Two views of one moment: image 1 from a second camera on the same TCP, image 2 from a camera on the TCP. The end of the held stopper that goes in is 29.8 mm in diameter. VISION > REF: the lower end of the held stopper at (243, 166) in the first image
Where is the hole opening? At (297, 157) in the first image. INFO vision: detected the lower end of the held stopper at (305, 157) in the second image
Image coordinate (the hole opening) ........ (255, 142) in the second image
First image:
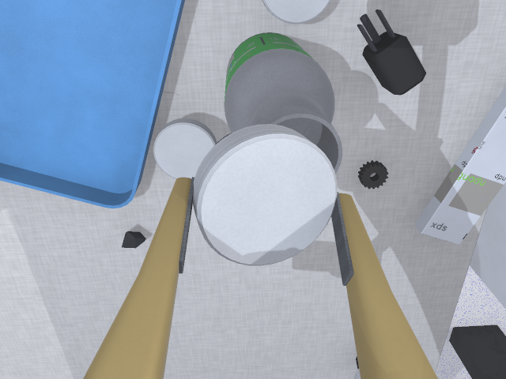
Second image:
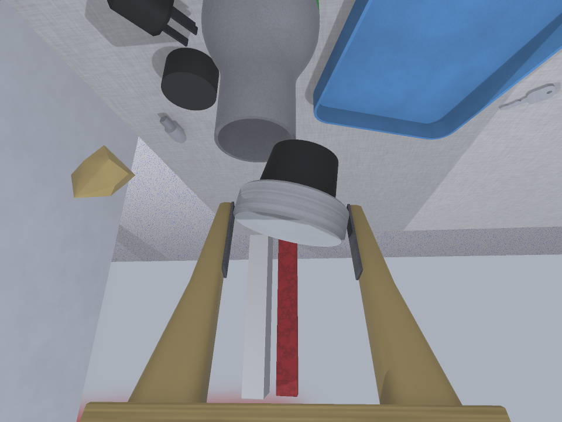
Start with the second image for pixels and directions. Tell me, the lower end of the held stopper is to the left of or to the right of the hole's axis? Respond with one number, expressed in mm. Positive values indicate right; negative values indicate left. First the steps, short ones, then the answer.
Leading end at (305, 157), hole at (255, 142)
Gap along the axis ≈ 8.3 mm
Pushed straight in, it lands at (304, 140)
Its miss has a component of 49.3 px right
Scale that way ≈ 2.44 px/mm
Offset = 49.3 / 2.44 = 20.2 mm
So: 20.2
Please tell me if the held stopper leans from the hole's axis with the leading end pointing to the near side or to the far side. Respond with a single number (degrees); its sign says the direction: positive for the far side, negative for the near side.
-5
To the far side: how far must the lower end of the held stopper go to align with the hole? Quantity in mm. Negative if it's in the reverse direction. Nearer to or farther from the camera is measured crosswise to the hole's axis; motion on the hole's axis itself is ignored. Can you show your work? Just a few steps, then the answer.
The second image: leading end at (305, 157), hole at (255, 142)
The first image: leading end at (243, 166), hole at (297, 157)
Let g be the gap along the axis, d the offset away from the second image's camera, and s the offset to the right in the second image
s ≈ 20.2 mm
In the second image it looks 4.7 mm out along the axis: 0.84 g + 0.55 d - 0.05 s = 4.7
In the first image it looks -3.5 mm out along the axis: 0.43 g - 0.79 d - 0.43 s = -3.5
Solving: g = 8.2 mm, d = -2.1 mm
So: 2.1
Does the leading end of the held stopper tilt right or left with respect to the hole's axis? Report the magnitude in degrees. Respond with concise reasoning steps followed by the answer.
Leading end at (305, 157)
30 mm back along its center line: (287, 229)
If it were straight, that would be at (306, 230)
The difference has a component of 18.5 px left
At about 2.74 px/mm, that's 18.5 / 2.74 = 6.8 mm
Its rear end leans asin(6.8 / 30) = 13° that way, so its leading end points right
So: 13° right
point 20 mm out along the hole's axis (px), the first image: (306, 182)
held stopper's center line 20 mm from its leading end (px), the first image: (260, 190)
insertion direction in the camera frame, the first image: [-0.05, -0.48, 0.88]
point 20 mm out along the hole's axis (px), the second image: (253, 186)
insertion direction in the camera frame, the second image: [0.01, -0.93, 0.37]
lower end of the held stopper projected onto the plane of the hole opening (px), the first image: (243, 157)
